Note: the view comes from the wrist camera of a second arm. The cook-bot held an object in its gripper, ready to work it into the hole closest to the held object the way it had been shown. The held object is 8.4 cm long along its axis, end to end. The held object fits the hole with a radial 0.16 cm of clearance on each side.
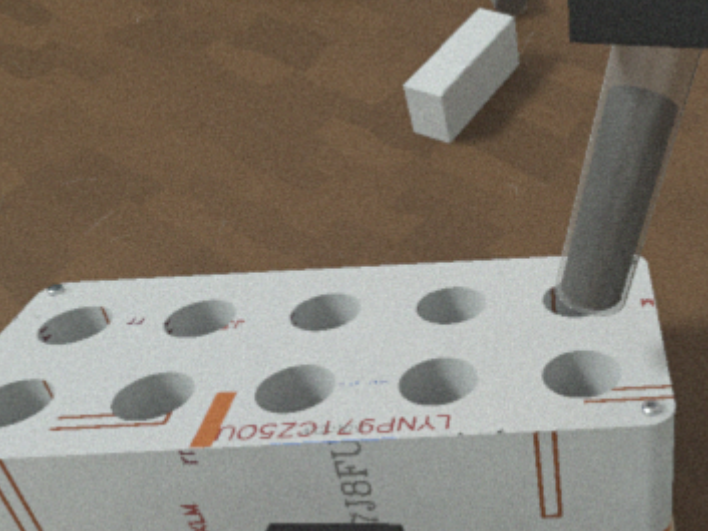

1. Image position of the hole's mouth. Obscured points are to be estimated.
[582, 373]

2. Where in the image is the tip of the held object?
[589, 297]

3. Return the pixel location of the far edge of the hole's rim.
[581, 350]

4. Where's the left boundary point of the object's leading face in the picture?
[557, 291]

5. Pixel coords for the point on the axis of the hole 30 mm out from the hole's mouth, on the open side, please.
[576, 266]

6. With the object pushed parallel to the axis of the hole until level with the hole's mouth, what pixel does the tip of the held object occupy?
[592, 378]

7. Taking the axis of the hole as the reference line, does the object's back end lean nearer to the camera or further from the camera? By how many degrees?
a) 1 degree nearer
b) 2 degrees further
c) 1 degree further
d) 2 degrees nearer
d

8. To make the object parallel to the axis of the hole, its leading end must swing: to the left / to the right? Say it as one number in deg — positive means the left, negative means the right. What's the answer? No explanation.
-15

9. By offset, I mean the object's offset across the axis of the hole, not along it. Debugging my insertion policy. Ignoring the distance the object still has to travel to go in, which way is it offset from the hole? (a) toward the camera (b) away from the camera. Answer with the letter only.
a
